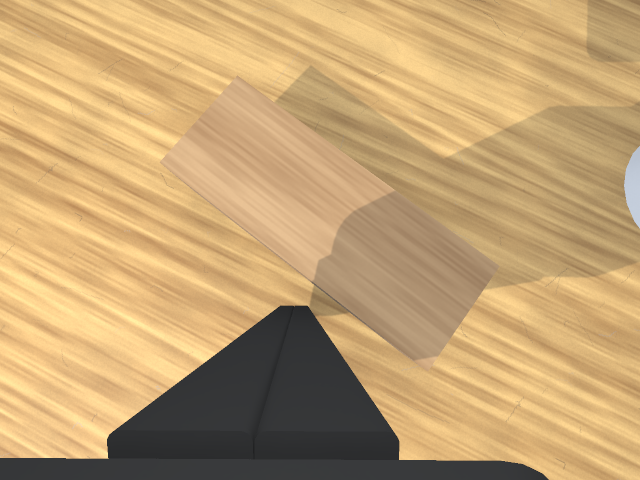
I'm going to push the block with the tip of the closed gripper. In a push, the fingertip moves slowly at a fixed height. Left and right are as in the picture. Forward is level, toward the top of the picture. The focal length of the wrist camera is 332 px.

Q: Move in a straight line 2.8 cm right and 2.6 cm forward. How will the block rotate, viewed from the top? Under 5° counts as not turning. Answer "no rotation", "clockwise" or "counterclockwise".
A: counterclockwise
